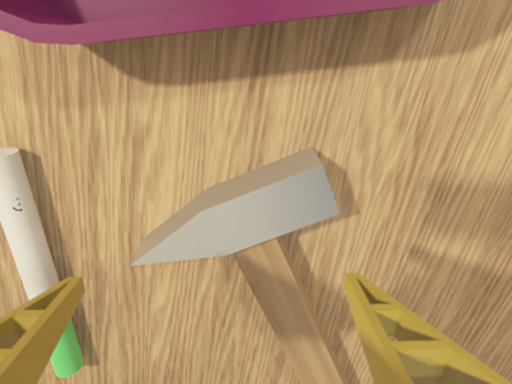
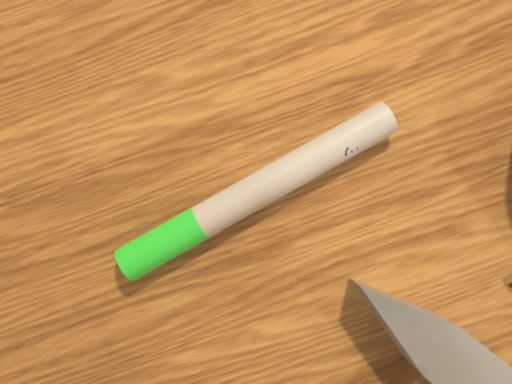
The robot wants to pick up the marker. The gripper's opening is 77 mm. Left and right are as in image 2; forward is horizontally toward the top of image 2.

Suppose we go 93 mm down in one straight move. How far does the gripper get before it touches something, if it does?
About 56 mm
